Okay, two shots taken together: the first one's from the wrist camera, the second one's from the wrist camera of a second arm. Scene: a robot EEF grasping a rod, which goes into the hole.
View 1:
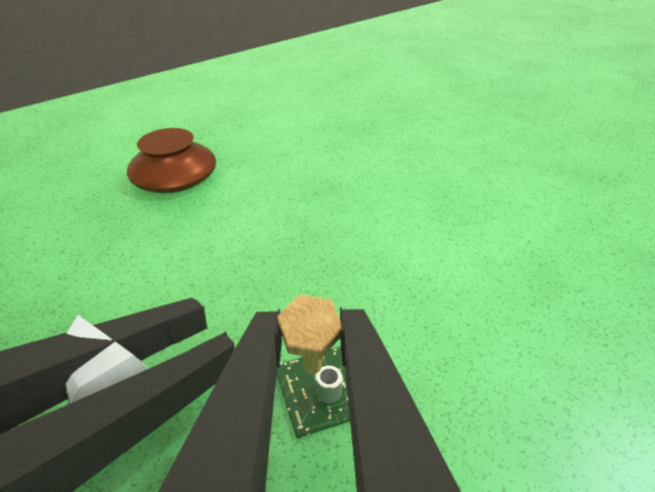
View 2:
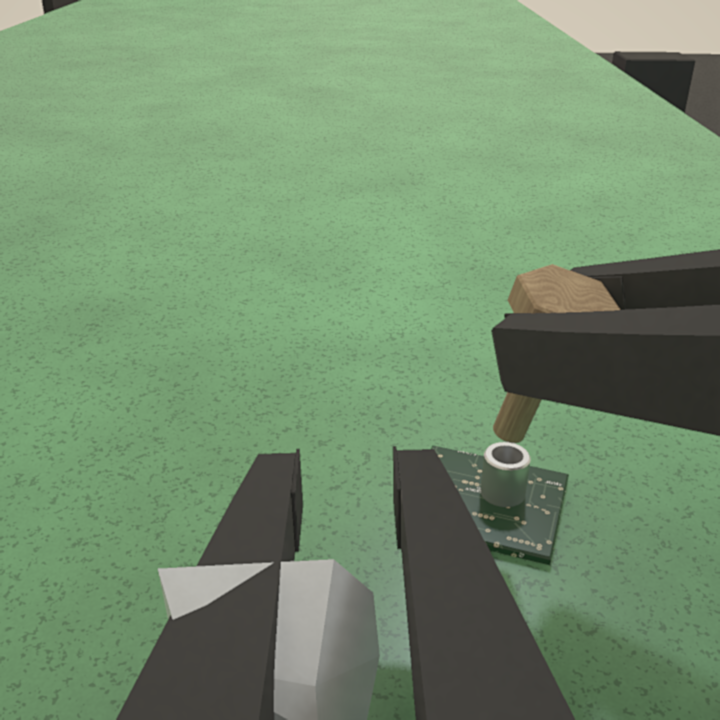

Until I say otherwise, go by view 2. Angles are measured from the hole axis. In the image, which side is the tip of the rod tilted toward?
Left
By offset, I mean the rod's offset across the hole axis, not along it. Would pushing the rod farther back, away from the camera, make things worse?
No
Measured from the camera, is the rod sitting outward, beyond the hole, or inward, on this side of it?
Inward
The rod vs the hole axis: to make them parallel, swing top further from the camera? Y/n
yes
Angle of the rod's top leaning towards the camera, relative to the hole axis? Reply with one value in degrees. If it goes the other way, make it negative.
6
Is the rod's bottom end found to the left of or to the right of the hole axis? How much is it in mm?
0 mm
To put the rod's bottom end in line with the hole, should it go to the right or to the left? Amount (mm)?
0 mm
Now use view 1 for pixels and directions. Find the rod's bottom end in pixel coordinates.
x=312, y=365
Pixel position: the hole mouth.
x=328, y=376
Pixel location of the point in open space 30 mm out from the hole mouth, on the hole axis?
x=328, y=328
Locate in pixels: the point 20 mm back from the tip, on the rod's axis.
x=311, y=343
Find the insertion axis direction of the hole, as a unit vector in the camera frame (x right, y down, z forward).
[0.02, 0.75, 0.66]
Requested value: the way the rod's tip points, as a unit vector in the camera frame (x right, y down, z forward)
[0.02, 0.56, 0.83]
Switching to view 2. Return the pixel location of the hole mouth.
x=507, y=454
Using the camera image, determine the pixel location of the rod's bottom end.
x=508, y=431
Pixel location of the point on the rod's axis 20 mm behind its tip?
x=539, y=362
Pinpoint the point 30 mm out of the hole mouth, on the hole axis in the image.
x=521, y=342
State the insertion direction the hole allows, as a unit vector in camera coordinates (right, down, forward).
[-0.01, 0.87, 0.50]
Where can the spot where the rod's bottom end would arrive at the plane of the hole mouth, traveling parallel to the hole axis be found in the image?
x=503, y=471
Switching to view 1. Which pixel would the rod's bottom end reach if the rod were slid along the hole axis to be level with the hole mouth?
x=313, y=381
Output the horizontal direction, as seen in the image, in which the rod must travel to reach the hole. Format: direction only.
right
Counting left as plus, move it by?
-6 mm
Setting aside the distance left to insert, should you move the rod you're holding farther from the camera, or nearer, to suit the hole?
Farther
